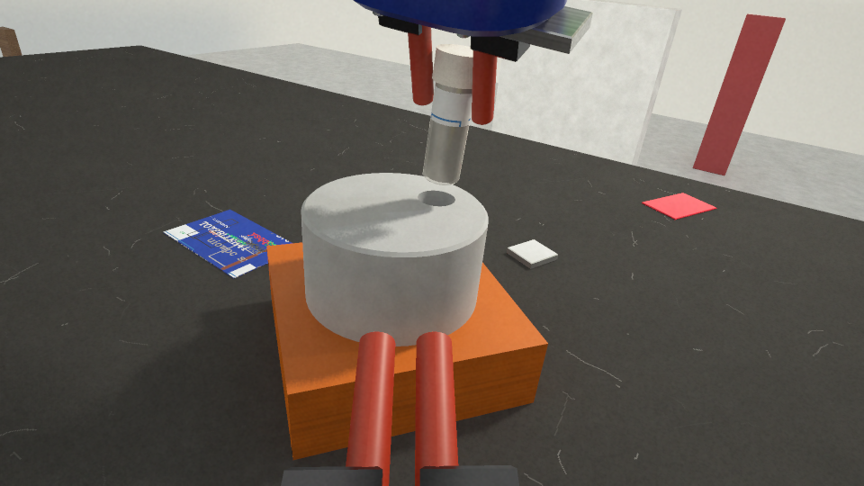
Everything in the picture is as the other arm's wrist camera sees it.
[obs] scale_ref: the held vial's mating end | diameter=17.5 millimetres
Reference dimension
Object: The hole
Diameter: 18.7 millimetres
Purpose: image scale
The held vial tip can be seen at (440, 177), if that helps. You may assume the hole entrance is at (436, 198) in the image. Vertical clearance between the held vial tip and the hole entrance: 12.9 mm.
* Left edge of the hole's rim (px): (417, 196)
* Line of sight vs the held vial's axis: 65.0°
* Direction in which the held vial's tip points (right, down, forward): [-0.14, 0.83, 0.53]
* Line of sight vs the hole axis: 65.8°
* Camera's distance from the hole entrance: 24.8 cm
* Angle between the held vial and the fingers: 20.0°
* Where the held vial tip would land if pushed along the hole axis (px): (438, 202)

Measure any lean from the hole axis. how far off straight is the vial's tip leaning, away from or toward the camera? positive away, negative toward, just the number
+3.2°

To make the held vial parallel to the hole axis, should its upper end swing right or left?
Left

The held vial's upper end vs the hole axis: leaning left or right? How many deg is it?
3.6° right

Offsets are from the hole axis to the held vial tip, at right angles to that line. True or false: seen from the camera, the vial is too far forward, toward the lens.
True

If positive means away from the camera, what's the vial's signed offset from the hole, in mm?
-5 mm
